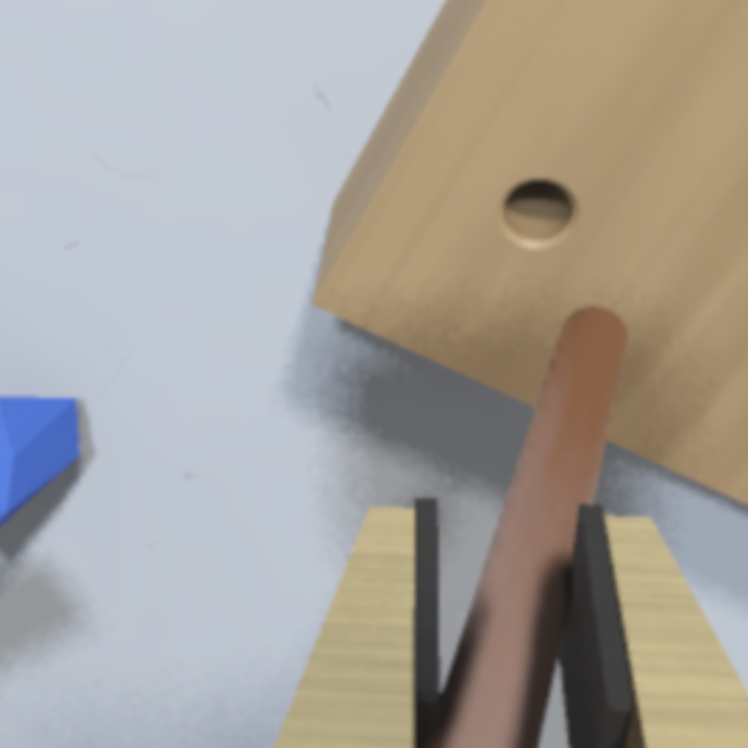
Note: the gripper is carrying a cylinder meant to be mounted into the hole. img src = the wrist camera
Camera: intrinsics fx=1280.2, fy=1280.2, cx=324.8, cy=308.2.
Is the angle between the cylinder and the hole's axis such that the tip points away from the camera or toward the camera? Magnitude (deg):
away, 9.7°
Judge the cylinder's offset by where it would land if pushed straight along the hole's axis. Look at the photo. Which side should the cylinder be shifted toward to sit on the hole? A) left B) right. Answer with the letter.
A
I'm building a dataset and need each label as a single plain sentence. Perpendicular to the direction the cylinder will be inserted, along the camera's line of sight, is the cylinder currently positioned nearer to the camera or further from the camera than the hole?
It is positioned further from the camera.
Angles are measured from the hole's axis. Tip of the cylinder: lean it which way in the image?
Left
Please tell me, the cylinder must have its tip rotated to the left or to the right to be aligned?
To the left.
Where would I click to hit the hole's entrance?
[537, 213]
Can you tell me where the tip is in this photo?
[594, 336]
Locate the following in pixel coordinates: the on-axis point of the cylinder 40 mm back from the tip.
[512, 636]
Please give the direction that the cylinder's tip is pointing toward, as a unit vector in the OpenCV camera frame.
[0.30, -0.41, 0.86]
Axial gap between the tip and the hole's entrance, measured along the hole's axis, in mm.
20.4 mm
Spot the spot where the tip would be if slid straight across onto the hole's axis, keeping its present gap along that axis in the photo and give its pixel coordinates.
[545, 331]
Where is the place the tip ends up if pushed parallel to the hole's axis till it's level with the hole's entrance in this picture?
[580, 218]
